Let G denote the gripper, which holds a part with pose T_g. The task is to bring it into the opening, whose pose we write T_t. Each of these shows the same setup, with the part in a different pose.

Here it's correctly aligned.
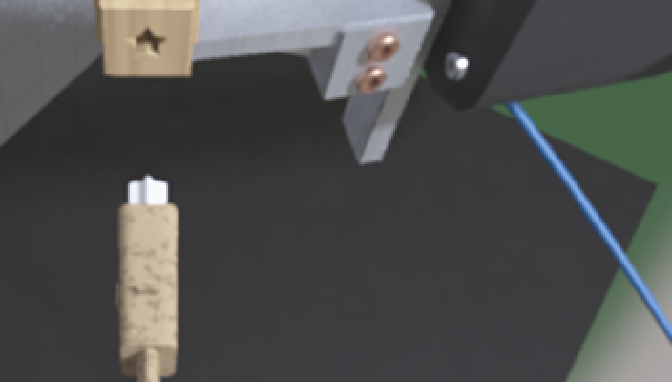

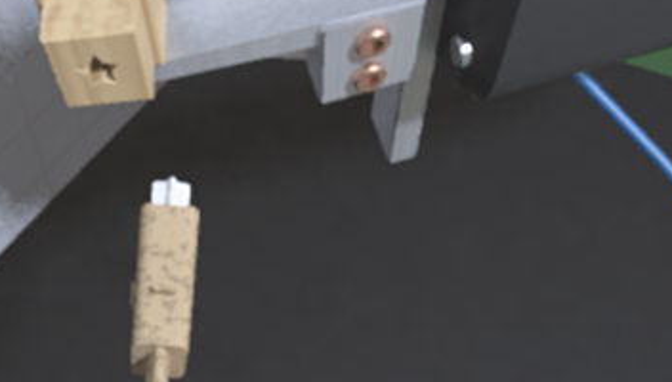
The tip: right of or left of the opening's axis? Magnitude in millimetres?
Right, 11 mm
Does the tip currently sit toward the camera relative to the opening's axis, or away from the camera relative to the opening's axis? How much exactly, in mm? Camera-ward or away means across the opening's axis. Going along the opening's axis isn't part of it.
Away, 1 mm

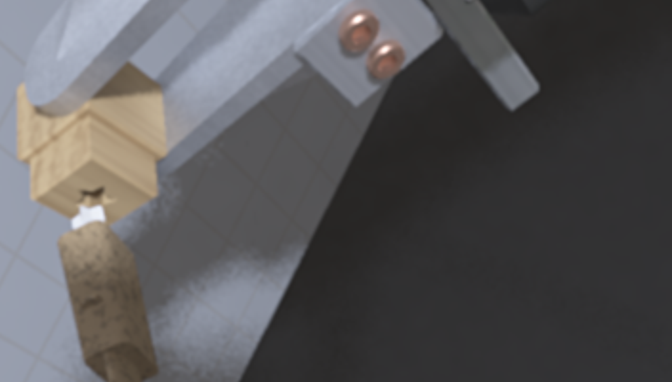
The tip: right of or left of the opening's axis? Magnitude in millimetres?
Left, 1 mm
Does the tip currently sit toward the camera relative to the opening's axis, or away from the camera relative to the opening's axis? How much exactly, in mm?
Toward, 4 mm

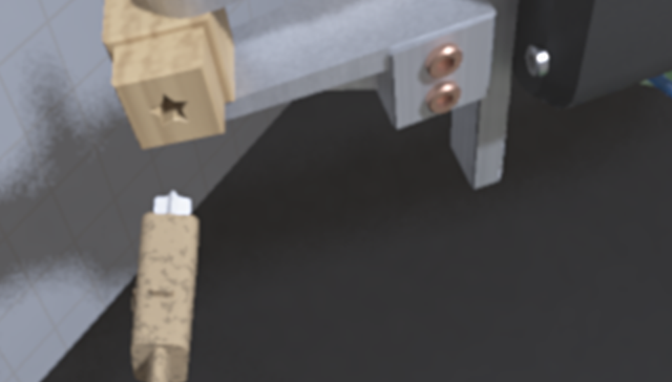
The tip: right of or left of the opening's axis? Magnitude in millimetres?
Right, 1 mm
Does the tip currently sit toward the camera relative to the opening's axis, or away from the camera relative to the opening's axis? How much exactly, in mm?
Away, 2 mm

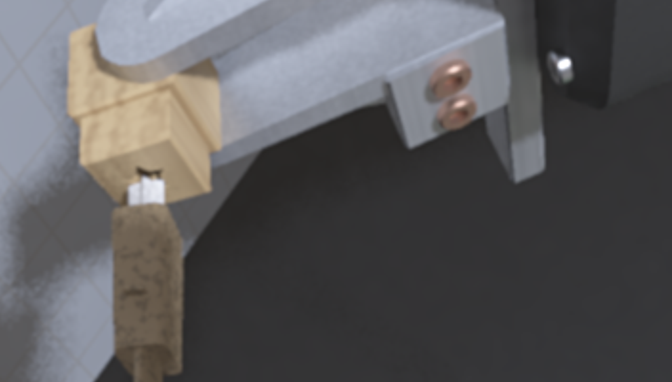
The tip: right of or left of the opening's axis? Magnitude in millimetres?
0 mm
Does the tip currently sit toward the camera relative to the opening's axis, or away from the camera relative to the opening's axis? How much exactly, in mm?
0 mm

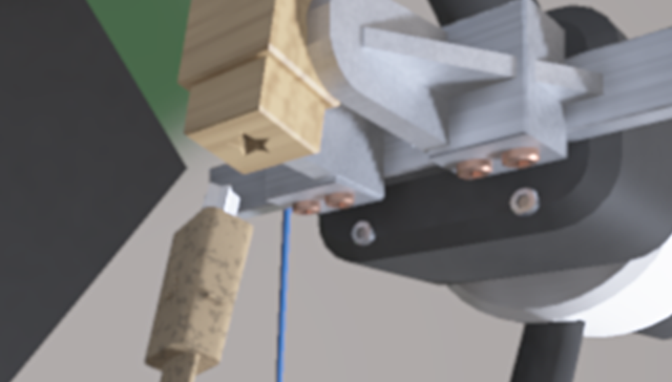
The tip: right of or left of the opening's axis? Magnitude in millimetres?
Left, 3 mm
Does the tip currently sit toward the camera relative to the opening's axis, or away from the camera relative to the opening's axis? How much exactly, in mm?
Toward, 1 mm

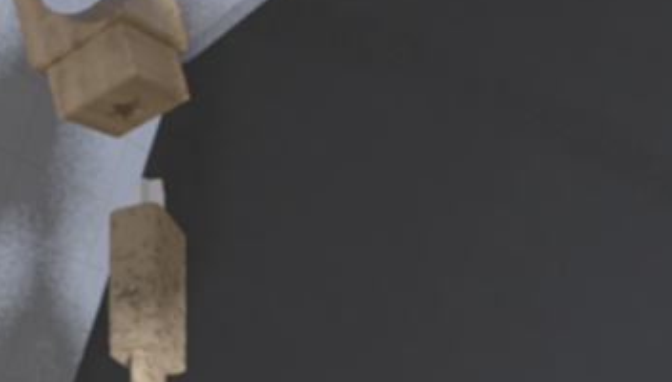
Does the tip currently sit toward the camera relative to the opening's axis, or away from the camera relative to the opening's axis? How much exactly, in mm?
Toward, 1 mm

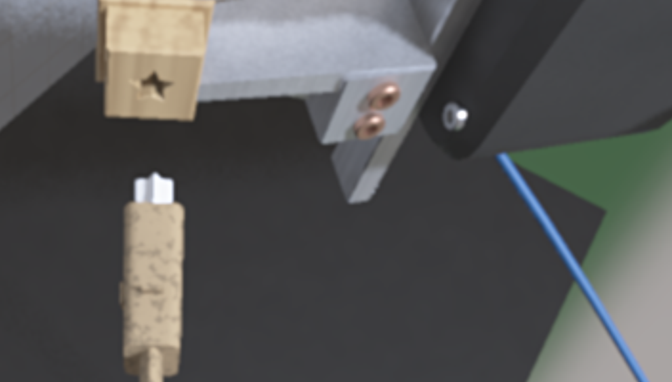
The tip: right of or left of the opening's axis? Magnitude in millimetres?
0 mm
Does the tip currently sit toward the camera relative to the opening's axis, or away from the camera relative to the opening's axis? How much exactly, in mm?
0 mm
